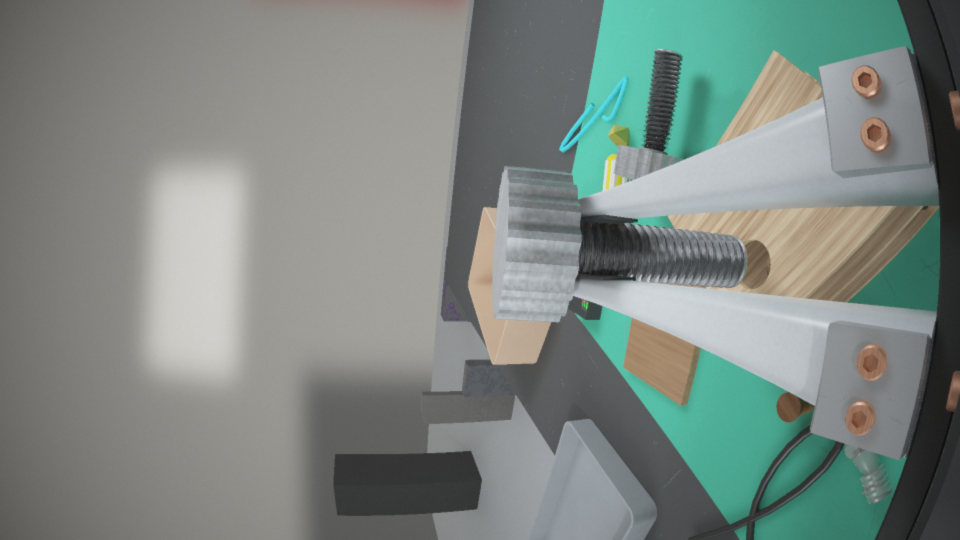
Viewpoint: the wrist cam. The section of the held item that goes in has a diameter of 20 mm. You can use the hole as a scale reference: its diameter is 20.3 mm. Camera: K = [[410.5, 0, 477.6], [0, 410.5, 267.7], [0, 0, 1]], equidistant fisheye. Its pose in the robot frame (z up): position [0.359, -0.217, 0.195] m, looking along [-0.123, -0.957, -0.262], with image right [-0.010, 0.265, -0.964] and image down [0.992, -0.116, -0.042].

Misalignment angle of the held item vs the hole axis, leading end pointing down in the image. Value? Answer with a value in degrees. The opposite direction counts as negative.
+0.5

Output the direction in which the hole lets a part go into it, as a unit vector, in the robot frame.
[0.00, 0.00, -1.00]

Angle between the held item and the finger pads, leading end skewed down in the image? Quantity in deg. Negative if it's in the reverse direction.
+1.4

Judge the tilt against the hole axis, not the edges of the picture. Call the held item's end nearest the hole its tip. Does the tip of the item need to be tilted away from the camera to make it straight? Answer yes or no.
yes

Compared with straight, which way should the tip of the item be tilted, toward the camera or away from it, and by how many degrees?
Away from the camera, 13.2°

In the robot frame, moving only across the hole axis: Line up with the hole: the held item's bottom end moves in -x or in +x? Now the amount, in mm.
-x, 0.6 mm

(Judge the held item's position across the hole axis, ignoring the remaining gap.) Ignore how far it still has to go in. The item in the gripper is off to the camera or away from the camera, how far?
To the camera, 4.5 mm.

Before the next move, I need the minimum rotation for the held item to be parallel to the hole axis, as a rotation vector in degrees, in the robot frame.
[-13, 3, 0]

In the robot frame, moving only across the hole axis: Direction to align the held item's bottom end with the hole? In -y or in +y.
-y

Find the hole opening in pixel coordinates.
(751, 264)

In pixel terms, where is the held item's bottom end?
(732, 262)

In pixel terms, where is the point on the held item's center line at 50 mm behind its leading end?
(612, 251)

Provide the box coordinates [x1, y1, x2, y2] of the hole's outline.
[733, 239, 770, 289]

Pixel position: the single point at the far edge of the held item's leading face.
(719, 261)

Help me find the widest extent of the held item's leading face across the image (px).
49 px

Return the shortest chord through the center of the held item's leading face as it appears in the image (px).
28 px

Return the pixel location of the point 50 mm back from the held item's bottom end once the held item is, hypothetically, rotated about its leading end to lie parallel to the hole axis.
(629, 253)

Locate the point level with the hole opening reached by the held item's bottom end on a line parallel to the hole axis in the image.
(759, 264)
